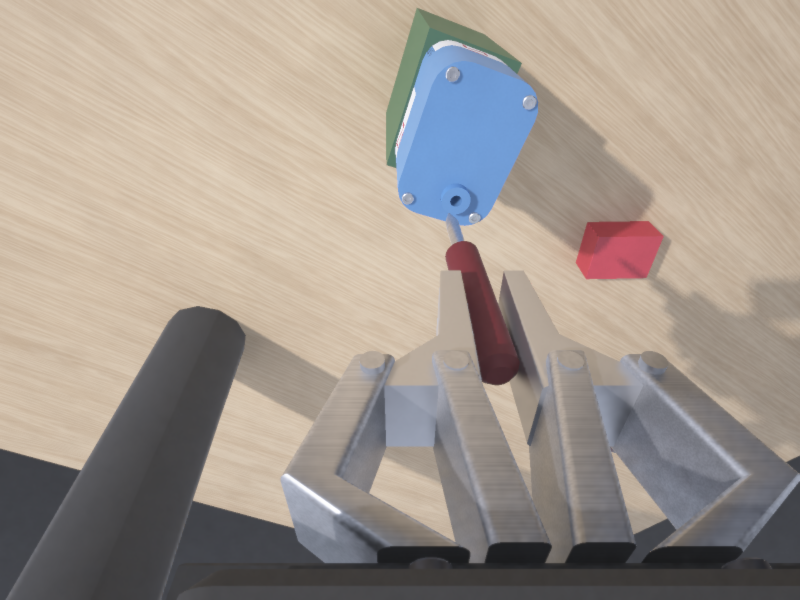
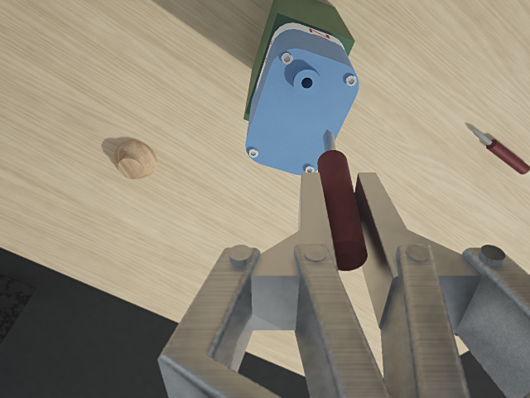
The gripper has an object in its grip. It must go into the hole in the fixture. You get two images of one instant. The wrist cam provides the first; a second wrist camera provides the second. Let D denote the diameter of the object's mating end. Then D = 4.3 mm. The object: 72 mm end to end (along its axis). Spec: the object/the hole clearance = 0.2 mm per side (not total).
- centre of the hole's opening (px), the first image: (456, 201)
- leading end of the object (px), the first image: (448, 213)
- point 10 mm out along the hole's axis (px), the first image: (459, 212)
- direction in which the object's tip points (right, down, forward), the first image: [-0.06, -0.63, 0.77]
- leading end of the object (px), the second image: (327, 130)
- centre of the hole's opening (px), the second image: (307, 83)
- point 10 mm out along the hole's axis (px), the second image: (308, 91)
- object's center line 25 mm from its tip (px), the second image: (332, 162)
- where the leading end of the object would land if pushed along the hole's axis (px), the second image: (321, 102)
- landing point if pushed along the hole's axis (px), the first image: (440, 181)

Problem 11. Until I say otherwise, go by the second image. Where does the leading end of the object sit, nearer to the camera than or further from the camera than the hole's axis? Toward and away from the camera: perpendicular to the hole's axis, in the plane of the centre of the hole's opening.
further

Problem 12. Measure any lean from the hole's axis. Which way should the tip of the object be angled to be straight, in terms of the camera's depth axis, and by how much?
Toward the camera, 2°

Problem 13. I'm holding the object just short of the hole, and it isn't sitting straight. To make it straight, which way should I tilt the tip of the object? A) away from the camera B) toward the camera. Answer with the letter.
B

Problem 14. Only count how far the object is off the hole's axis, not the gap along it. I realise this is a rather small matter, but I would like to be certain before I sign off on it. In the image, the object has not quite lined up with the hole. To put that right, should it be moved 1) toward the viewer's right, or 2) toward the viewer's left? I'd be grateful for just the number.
2

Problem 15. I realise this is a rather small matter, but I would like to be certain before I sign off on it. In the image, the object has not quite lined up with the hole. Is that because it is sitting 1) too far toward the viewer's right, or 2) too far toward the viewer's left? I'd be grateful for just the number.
1

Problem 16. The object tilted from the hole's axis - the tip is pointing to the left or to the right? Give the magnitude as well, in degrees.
2 degrees right

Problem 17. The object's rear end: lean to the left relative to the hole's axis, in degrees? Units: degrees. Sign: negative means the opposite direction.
2
